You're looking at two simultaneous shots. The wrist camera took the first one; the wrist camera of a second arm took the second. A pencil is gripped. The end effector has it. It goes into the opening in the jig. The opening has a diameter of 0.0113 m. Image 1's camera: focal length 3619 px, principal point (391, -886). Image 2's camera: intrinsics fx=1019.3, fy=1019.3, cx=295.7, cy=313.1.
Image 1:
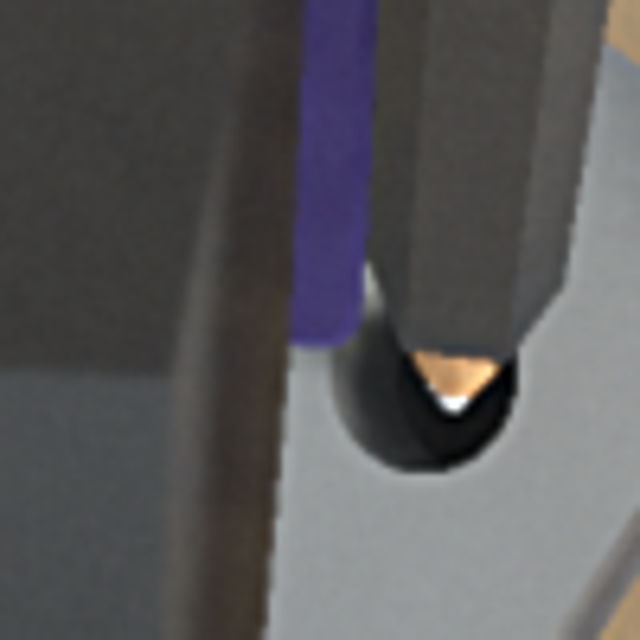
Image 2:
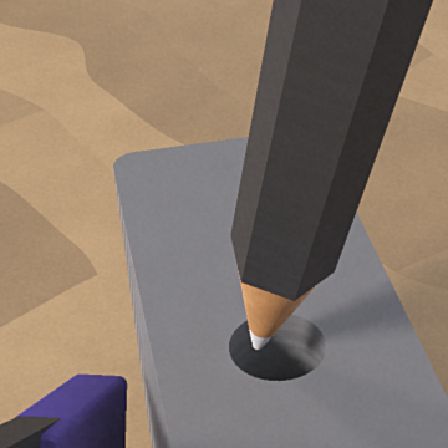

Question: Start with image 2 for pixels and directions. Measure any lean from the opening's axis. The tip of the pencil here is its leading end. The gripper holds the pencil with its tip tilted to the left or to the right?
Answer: The tip is tilted to the left.

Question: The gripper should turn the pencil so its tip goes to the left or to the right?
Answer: So the tip goes to the right.

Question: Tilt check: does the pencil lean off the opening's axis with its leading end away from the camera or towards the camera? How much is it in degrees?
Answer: 19° away

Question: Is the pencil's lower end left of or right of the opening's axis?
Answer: Left
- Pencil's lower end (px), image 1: (451, 400)
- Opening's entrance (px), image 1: (423, 372)
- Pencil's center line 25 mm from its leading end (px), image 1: (468, 236)
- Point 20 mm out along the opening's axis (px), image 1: (378, 364)
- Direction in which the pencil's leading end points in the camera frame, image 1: [-0.02, 0.62, 0.78]
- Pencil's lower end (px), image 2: (257, 345)
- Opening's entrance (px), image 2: (277, 345)
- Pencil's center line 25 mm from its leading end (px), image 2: (290, 225)
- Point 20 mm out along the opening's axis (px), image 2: (276, 205)
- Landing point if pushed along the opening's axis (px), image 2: (257, 347)
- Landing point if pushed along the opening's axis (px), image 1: (452, 400)

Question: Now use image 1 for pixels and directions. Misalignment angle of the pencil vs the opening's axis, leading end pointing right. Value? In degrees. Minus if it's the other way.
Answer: -8

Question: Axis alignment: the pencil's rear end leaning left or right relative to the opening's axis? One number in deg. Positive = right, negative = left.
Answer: 8
